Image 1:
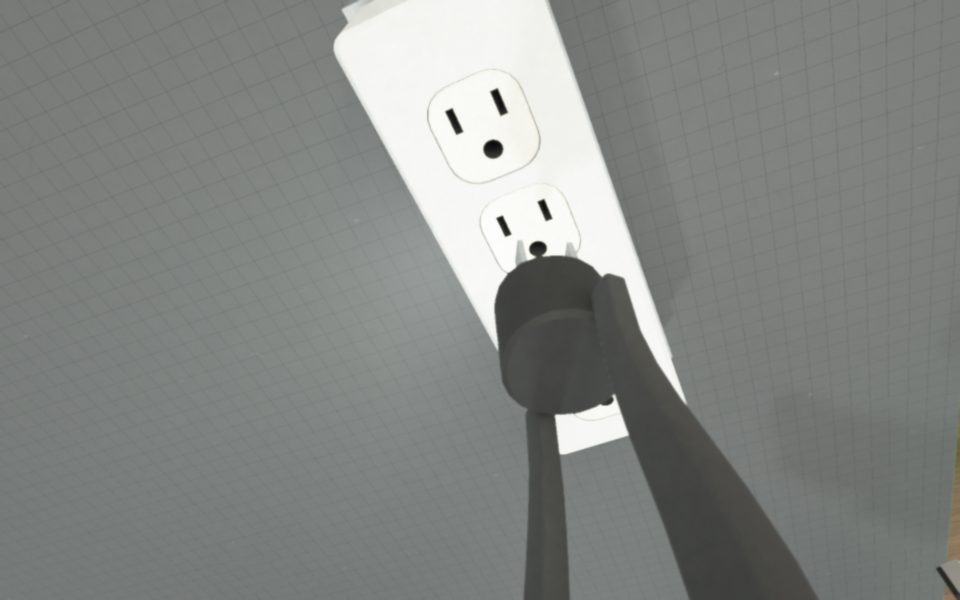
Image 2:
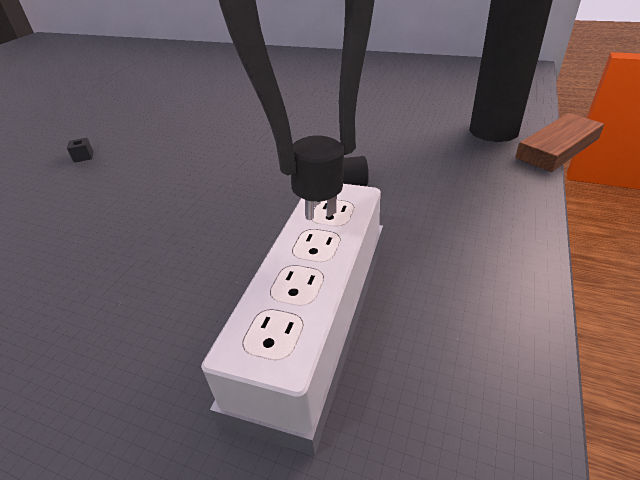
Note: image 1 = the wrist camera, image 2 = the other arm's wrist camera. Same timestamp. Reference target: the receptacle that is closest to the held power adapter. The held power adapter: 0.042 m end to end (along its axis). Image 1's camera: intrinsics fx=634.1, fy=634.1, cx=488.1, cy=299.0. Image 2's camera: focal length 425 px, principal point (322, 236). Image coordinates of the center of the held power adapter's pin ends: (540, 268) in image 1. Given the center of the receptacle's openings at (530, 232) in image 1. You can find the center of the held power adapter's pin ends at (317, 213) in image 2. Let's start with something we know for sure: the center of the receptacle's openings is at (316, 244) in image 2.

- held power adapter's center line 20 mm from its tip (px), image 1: (551, 310)
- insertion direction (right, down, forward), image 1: [-0.02, -0.57, 0.82]
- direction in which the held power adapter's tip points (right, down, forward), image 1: [-0.06, -0.53, 0.85]
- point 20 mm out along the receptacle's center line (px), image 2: (314, 218)
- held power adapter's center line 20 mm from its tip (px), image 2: (317, 184)
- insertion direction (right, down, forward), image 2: [0.06, 0.76, 0.64]
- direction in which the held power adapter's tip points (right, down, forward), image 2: [-0.01, 0.77, 0.64]
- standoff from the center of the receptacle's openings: 23 mm
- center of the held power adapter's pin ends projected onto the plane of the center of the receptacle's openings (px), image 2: (319, 243)
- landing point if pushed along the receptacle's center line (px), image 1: (534, 227)

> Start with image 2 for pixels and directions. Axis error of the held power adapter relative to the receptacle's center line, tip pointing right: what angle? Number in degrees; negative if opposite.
-3.7

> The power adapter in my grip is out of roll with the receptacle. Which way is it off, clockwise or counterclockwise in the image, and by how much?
Clockwise, by 28.1°.

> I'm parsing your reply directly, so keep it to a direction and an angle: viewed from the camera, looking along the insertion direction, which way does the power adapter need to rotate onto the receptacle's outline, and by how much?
counterclockwise 28.1°
